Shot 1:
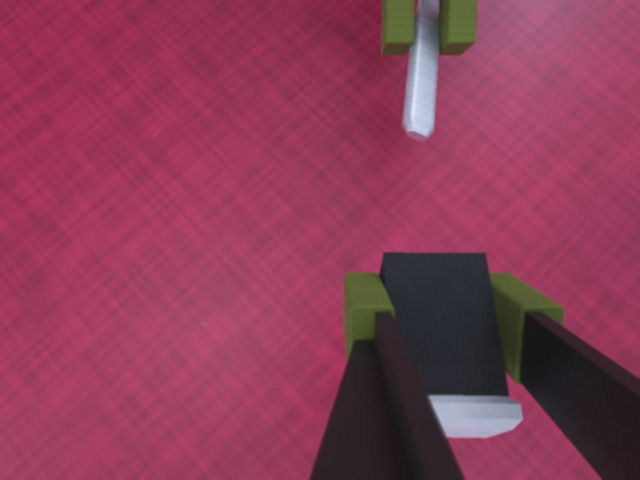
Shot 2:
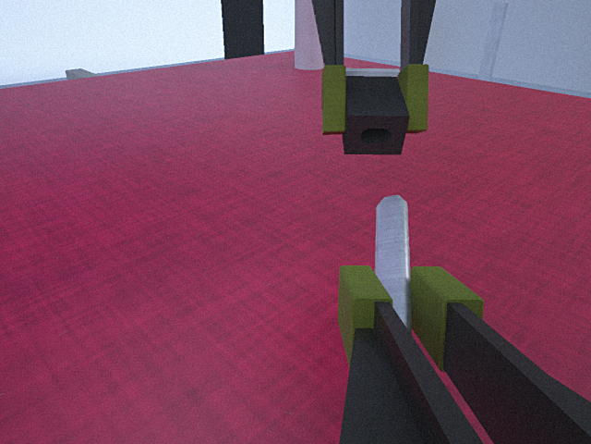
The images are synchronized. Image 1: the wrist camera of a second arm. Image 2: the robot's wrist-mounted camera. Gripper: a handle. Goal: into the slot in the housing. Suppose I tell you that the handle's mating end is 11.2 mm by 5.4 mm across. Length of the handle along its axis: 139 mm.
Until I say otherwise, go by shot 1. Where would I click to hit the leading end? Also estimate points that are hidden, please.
(417, 136)
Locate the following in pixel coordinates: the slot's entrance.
(427, 268)
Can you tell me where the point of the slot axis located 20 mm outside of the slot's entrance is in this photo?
(421, 208)
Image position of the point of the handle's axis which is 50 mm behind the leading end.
(425, 33)
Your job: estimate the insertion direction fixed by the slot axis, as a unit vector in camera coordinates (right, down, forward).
[-0.02, 0.88, -0.47]
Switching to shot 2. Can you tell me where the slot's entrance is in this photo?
(375, 135)
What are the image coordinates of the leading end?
(391, 199)
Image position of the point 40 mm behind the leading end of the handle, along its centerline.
(392, 287)
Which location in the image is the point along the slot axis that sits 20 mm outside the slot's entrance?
(381, 163)
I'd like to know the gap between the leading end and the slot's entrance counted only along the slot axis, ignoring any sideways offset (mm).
45.4 mm
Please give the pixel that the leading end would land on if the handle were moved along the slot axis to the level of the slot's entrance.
(376, 129)
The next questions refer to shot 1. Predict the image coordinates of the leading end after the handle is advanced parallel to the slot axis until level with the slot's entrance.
(430, 263)
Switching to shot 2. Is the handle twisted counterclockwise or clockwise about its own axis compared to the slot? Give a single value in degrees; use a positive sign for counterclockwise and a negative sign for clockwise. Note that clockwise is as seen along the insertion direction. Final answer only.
23.8
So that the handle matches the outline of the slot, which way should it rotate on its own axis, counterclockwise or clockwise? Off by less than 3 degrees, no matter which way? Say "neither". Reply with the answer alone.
clockwise
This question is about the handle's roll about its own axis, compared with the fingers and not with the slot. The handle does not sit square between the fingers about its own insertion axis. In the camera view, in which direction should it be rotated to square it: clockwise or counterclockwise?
Clockwise
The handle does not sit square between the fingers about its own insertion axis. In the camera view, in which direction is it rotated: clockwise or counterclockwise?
Counterclockwise
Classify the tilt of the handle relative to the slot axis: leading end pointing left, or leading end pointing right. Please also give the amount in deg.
right, 7.8 degrees
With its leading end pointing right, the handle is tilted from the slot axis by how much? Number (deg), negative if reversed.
7.8
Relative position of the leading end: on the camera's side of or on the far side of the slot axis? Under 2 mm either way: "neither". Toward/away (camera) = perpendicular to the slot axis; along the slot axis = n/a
camera's side
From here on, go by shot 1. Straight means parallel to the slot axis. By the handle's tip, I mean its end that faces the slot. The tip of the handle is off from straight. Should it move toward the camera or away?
away
